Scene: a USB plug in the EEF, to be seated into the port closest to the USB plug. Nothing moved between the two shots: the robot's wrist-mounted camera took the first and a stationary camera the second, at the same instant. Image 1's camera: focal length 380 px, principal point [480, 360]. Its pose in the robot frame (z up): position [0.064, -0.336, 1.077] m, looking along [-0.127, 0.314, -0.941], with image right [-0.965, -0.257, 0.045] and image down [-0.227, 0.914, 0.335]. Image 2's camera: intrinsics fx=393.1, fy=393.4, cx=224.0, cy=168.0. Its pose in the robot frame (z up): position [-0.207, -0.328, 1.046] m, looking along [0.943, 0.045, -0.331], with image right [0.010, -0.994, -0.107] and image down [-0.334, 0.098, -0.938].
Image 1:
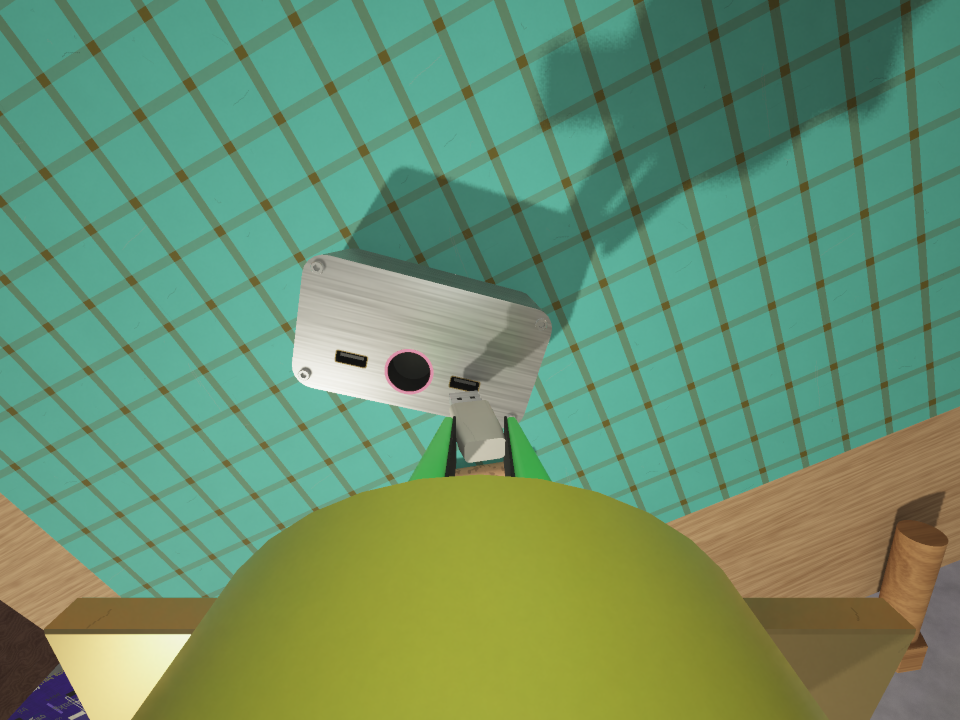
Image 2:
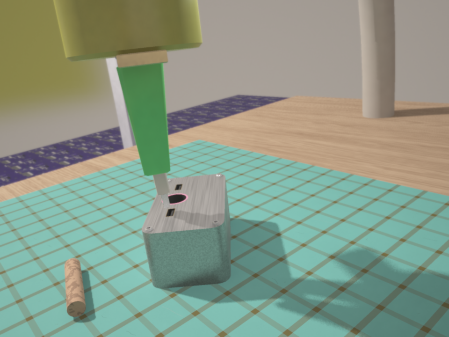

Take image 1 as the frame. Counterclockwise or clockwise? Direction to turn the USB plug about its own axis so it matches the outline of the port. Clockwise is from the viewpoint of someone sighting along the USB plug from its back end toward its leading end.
Clockwise
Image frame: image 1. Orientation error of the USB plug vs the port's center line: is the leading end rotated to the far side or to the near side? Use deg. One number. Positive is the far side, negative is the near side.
-3.4
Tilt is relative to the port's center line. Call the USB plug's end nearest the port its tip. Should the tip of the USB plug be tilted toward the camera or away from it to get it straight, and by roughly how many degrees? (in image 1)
Away from the camera, 3.4°
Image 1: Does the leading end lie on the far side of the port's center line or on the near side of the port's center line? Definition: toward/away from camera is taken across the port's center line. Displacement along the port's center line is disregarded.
Far side
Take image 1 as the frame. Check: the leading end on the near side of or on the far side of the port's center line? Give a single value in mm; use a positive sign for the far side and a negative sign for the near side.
+2
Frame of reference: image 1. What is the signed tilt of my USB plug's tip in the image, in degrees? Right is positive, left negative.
-10.9°
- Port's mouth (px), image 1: [464, 384]
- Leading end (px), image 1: [463, 396]
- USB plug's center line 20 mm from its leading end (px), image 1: [473, 422]
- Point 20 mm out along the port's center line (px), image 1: [464, 405]
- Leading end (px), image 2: [166, 203]
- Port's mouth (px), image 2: [170, 212]
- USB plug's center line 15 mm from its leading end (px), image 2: [161, 185]
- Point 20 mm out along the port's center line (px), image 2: [166, 186]
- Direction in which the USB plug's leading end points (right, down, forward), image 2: [0.12, 0.85, 0.51]
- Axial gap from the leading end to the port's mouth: 8 mm
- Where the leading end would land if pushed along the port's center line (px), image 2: [167, 212]
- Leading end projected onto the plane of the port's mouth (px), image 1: [463, 388]
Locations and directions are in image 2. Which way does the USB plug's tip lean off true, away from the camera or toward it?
Away
